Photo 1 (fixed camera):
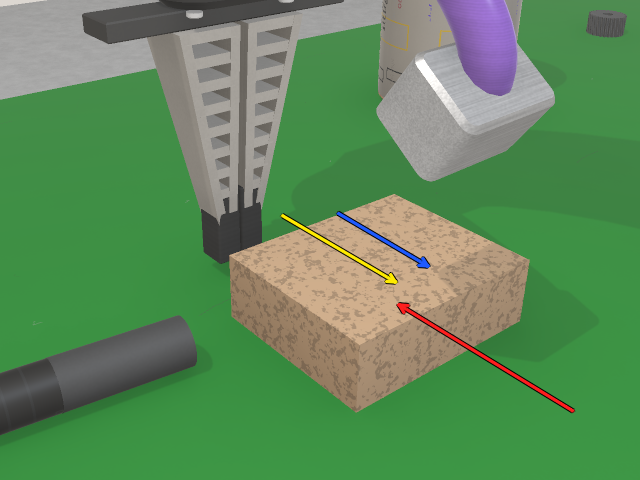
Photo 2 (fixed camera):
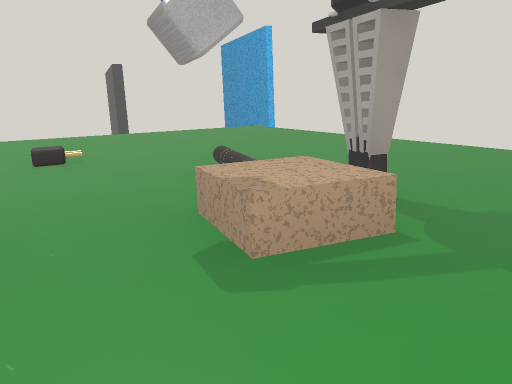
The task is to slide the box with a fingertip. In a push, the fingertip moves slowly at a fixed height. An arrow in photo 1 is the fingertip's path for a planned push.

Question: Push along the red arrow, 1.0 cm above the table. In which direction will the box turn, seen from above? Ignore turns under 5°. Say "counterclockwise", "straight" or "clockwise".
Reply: straight
